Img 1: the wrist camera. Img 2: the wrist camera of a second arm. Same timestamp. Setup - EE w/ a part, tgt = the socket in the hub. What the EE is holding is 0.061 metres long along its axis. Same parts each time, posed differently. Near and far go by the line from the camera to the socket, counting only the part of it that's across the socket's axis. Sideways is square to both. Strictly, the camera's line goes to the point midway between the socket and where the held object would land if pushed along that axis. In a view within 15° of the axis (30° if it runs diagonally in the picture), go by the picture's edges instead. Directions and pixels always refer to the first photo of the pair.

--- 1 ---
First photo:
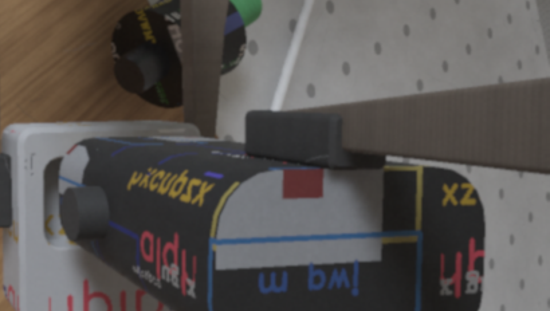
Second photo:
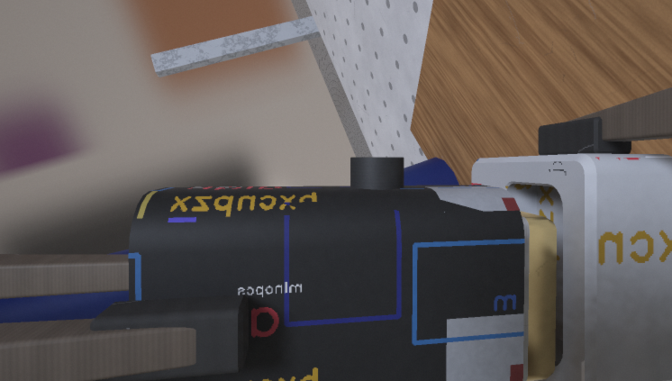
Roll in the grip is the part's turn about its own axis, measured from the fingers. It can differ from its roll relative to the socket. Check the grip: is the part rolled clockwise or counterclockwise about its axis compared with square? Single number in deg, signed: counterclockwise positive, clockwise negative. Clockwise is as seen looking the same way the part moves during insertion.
0

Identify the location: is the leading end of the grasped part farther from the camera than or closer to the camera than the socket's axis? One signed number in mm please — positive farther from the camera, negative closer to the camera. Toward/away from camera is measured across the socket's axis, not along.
1

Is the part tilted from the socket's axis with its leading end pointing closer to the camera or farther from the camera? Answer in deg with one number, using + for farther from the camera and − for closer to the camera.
0

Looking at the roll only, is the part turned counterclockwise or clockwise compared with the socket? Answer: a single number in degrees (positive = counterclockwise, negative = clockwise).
-1

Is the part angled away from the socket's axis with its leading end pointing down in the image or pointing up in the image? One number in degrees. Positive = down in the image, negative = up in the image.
0

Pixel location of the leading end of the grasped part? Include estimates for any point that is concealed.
[127, 185]

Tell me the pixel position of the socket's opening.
[112, 200]

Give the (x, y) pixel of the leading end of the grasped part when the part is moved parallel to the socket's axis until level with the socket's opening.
[123, 184]

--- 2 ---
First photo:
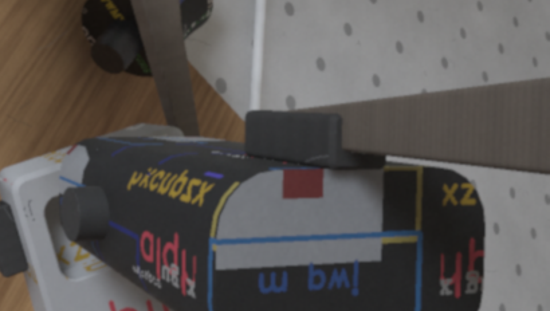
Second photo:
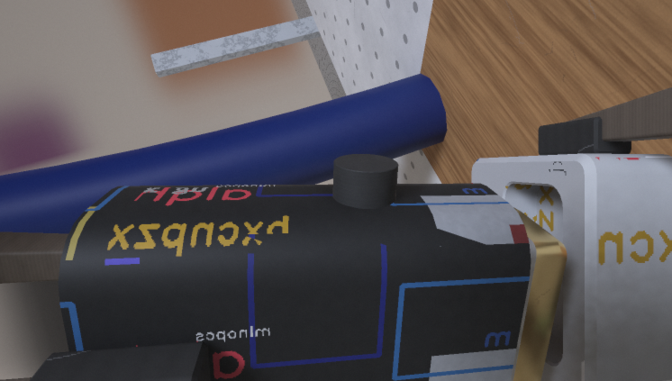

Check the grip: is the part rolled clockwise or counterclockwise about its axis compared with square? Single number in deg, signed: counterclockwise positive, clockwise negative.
0

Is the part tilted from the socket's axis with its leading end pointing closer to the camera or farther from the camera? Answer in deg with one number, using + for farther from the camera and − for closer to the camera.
0

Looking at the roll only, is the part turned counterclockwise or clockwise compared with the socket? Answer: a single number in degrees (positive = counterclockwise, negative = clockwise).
-17

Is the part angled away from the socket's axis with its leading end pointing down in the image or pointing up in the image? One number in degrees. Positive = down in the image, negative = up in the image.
0

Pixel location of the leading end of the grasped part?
[127, 185]

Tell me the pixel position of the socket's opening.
[115, 221]

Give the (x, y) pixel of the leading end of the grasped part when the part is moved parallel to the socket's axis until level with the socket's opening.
[116, 182]
